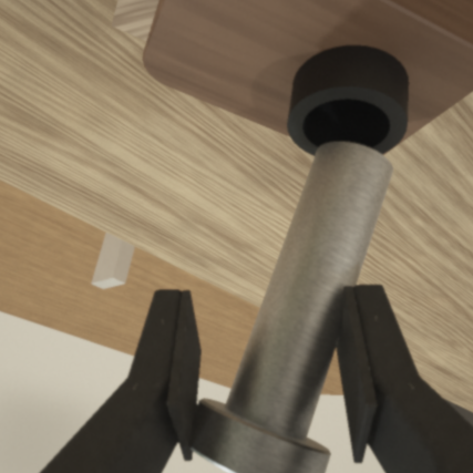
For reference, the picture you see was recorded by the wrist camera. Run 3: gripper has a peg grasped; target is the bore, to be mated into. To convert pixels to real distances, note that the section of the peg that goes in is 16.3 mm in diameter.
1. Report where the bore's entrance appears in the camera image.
(345, 128)
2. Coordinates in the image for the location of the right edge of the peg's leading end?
(392, 171)
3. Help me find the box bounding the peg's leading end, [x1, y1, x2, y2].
[316, 141, 393, 180]
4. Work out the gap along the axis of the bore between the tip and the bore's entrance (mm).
3.2 mm
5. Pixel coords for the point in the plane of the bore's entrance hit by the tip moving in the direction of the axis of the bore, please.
(354, 150)
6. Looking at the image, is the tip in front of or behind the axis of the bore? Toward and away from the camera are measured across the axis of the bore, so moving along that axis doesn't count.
Behind
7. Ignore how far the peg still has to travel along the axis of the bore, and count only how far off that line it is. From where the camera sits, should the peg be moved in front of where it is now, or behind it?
in front
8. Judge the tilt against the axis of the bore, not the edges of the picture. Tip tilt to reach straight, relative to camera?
8.5° away from the camera.
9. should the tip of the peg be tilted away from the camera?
yes
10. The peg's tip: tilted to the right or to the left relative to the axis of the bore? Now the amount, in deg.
Right, 12.9°
